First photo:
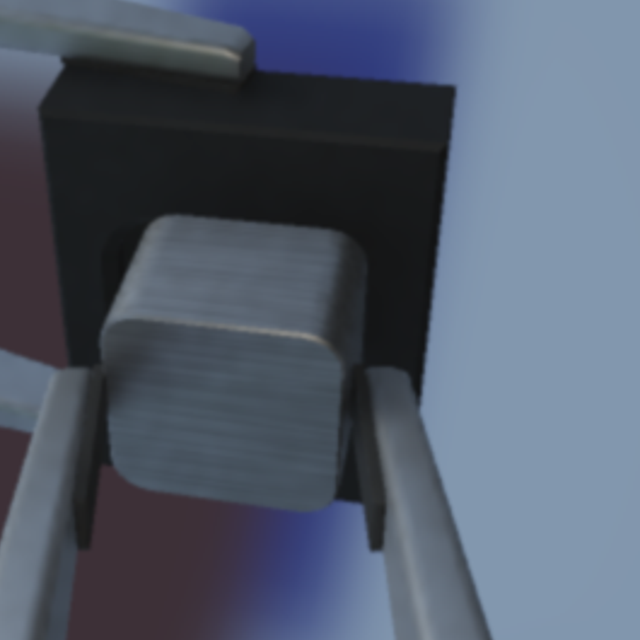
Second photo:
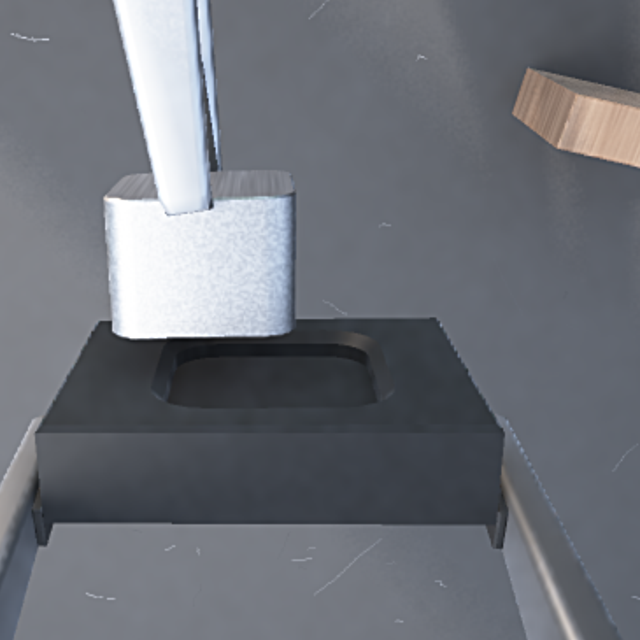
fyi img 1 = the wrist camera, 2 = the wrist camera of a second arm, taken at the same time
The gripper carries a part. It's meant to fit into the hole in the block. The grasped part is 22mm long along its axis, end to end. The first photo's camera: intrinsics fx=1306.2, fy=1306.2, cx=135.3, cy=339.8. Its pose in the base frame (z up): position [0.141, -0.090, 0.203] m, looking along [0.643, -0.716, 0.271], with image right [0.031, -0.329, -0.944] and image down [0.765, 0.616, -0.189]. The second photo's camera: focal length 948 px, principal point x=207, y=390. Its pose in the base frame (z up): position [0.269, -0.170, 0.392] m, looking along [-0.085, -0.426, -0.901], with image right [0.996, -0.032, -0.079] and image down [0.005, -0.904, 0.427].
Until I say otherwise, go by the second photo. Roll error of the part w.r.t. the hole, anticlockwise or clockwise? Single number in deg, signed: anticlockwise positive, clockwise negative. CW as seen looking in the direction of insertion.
+0.4
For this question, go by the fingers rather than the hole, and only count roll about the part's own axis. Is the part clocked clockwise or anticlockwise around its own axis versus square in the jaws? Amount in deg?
0.8° anticlockwise
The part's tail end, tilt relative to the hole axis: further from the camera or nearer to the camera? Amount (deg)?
0.5° further
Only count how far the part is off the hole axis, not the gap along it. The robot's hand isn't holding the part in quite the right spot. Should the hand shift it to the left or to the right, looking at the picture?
It should shift it to the right.
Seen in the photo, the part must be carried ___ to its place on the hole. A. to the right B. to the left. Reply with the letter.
A
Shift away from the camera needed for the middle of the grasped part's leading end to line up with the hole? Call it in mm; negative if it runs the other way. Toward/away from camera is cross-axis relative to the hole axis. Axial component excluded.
-5.1
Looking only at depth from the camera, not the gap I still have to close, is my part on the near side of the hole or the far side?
It's on the far side.
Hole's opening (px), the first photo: x=232, y=333
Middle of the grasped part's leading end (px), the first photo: x=253, y=311
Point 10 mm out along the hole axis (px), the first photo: x=218, y=376
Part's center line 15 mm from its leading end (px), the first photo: x=232, y=381
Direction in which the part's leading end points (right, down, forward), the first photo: [0.25, -0.62, 0.74]
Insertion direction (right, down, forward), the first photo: [0.26, -0.63, 0.73]
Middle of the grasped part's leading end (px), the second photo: x=206, y=312
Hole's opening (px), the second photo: x=271, y=364
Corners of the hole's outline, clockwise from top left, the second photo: x=177, y=334, x=364, y=332, x=387, y=402, x=158, y=403
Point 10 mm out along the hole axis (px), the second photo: x=271, y=309
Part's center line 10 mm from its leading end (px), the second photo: x=204, y=256
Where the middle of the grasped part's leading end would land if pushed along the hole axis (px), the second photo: x=207, y=356
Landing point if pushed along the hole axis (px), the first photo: x=264, y=277
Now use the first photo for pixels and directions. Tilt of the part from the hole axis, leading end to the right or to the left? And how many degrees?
0.4° left
